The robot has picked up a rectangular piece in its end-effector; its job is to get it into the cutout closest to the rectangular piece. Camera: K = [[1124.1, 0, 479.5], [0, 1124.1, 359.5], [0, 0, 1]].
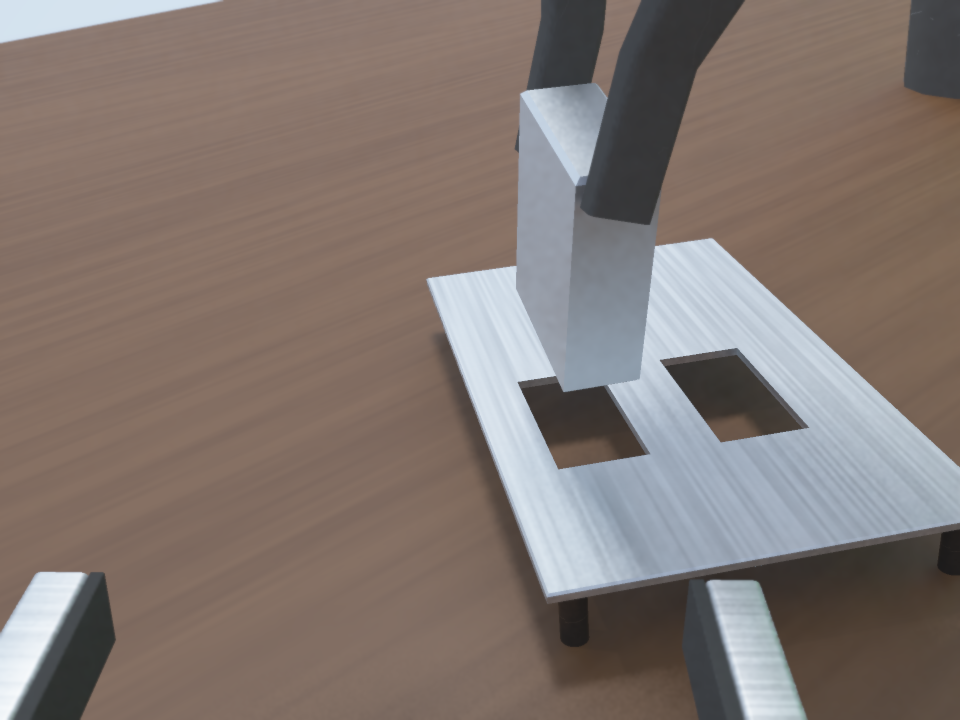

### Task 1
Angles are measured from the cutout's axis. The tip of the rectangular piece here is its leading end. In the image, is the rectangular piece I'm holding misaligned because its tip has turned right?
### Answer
No

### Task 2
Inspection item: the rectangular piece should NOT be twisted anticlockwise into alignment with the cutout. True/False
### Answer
True

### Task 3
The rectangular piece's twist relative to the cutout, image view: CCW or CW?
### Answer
CCW

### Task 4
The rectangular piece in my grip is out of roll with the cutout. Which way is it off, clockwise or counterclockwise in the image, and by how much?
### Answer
Counterclockwise, by 2.7°.

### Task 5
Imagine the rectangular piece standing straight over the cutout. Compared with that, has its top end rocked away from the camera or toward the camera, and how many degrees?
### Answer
Toward the camera, 12.3 degrees.

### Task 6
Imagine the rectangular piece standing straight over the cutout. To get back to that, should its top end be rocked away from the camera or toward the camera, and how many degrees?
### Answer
Away from the camera, 12.3 degrees.

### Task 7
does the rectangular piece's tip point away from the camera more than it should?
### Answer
yes
